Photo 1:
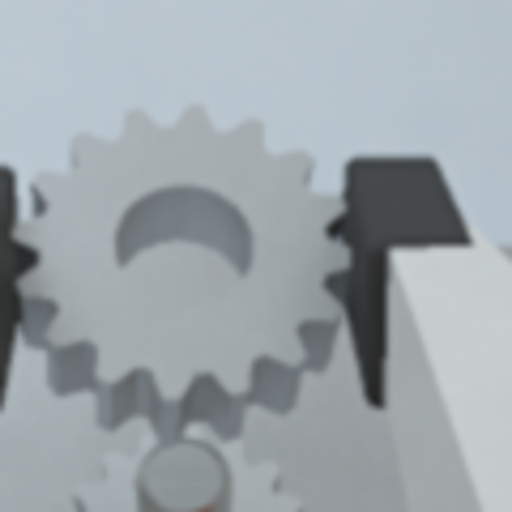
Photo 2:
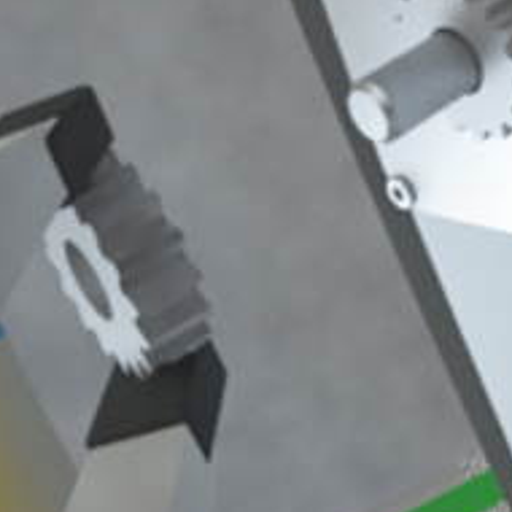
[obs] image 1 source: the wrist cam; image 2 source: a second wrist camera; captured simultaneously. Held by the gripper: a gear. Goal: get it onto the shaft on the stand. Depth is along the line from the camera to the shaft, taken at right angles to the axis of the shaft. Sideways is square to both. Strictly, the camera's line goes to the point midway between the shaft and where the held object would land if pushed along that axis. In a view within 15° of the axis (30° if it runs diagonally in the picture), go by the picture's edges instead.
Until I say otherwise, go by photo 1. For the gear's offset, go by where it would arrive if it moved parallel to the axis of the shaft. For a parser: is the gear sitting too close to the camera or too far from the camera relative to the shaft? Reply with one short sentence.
It is too far from the camera.
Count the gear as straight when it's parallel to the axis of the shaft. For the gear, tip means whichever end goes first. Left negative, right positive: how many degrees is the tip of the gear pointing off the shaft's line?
-3°
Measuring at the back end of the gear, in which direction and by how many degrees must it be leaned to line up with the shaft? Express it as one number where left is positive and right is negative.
+3°
